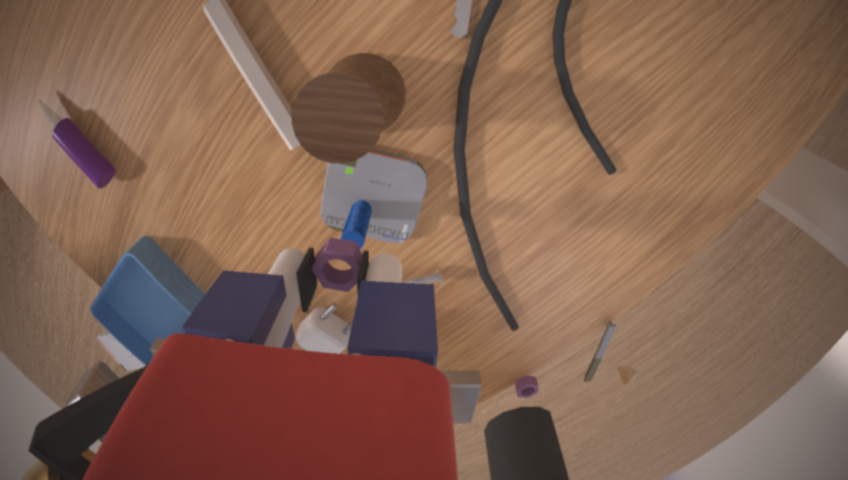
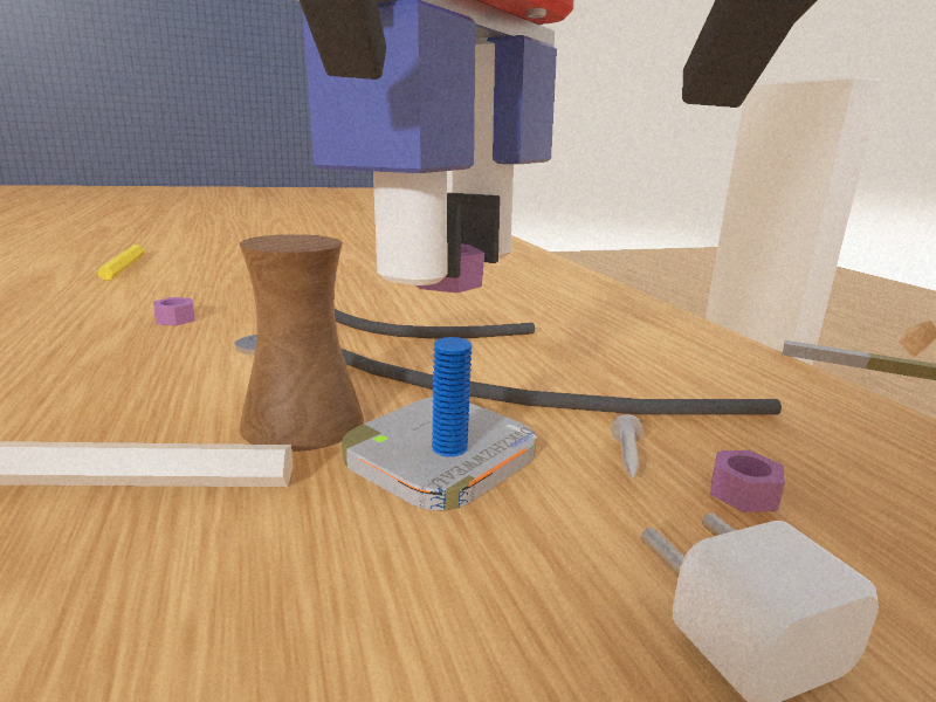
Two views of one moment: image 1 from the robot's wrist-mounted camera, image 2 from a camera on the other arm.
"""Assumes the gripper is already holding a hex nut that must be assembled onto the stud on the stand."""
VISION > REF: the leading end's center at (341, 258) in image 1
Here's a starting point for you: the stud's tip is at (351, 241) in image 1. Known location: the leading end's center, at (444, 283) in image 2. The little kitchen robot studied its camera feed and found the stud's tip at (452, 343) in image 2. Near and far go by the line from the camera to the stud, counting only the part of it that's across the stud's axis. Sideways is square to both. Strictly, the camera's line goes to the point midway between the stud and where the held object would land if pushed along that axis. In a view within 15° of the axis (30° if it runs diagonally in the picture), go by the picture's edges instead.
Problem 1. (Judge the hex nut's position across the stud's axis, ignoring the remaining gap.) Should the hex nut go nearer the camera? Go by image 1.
No
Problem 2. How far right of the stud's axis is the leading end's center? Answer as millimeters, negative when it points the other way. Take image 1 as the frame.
-2.4
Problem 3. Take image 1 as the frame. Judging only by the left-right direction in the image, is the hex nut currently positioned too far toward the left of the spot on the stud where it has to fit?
Yes
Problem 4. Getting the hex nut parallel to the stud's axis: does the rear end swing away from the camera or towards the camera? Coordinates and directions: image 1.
Towards
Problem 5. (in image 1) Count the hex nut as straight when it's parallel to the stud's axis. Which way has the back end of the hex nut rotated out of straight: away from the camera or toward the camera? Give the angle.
Away from the camera, 2°
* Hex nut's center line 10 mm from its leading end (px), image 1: (337, 272)
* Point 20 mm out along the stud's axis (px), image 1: (345, 265)
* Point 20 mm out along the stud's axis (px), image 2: (454, 278)
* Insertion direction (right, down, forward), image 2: [-0.04, 0.94, 0.34]
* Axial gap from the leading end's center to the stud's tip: 18.5 mm
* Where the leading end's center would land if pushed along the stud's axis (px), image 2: (442, 342)
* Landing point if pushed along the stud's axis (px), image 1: (348, 236)
